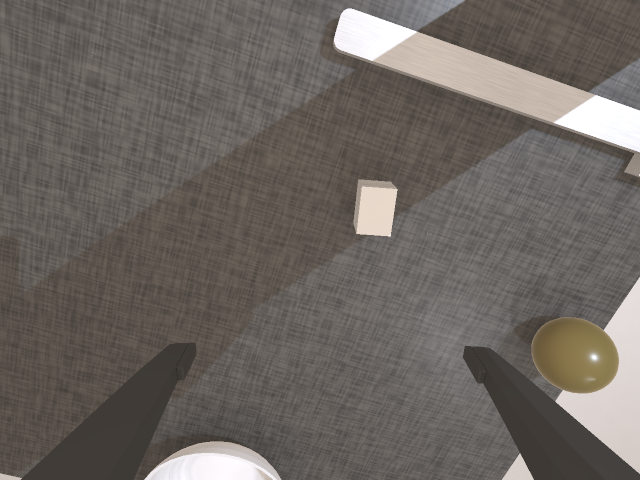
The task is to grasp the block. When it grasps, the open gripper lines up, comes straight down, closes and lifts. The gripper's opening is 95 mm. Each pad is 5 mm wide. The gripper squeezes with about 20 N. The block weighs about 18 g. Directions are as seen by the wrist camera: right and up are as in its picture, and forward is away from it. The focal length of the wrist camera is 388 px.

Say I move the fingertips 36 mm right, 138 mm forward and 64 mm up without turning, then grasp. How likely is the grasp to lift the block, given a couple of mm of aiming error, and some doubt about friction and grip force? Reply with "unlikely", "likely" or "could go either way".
likely
